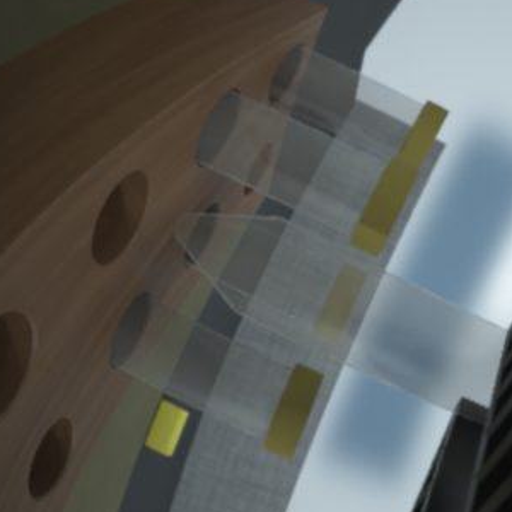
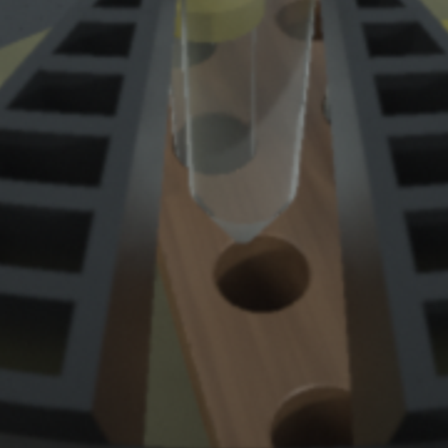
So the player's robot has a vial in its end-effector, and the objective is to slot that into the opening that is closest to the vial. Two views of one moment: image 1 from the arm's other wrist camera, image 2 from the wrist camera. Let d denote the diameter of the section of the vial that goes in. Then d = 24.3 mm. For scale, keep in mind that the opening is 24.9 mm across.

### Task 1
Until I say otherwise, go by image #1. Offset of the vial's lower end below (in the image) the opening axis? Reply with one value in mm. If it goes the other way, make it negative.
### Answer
-5.4

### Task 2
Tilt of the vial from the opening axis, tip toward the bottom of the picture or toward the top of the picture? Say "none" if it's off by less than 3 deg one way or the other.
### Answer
none

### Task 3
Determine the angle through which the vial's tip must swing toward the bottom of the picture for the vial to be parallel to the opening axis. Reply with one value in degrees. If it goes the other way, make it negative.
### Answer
1

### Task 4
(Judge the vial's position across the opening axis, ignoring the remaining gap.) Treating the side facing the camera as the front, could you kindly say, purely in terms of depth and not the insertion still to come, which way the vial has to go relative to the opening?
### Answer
Toward the back

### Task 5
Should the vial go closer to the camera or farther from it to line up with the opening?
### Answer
Farther
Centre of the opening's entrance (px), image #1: (123, 219)
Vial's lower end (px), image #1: (181, 224)
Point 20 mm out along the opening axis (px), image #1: (186, 253)
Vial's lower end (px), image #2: (242, 233)
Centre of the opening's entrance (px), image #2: (262, 271)
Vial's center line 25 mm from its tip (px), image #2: (243, 173)
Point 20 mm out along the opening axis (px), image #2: (263, 230)
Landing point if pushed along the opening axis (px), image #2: (242, 265)
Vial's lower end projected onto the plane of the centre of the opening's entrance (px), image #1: (130, 198)
